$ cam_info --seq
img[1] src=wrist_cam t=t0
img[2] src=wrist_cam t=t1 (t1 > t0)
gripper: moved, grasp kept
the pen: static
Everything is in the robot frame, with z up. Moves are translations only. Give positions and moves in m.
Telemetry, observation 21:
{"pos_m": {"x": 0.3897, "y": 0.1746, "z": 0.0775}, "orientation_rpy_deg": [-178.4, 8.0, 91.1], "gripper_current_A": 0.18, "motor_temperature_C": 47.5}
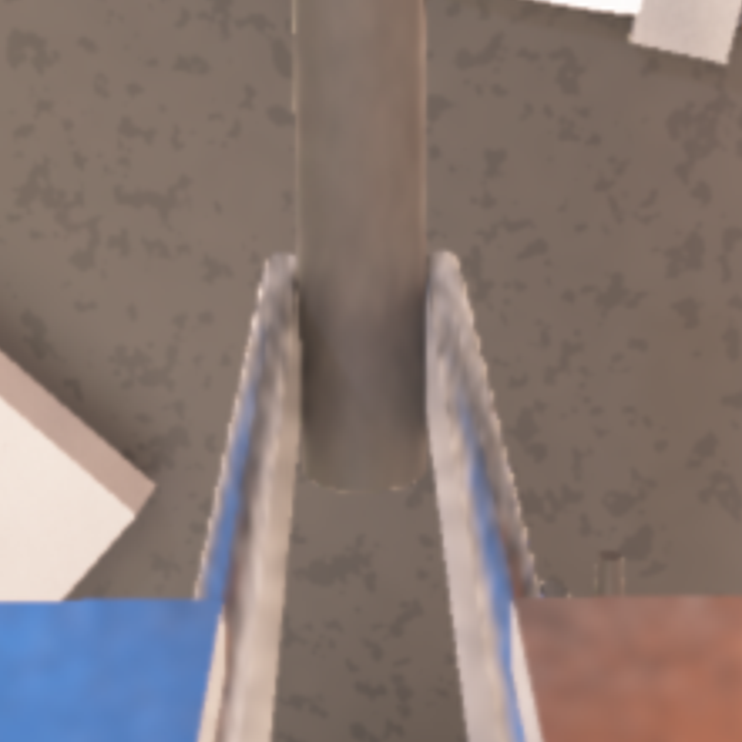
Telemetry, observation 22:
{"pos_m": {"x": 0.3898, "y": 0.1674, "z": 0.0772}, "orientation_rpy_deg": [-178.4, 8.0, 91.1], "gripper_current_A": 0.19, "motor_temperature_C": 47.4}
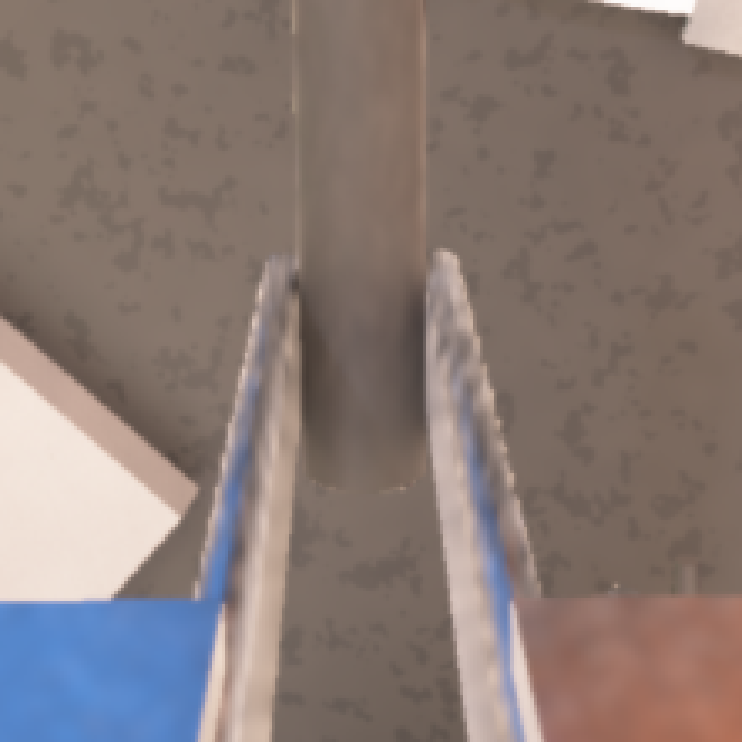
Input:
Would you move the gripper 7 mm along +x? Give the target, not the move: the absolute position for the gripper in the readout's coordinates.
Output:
{"x": 0.3968, "y": 0.1674, "z": 0.0772}

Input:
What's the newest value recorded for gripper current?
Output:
0.19 A
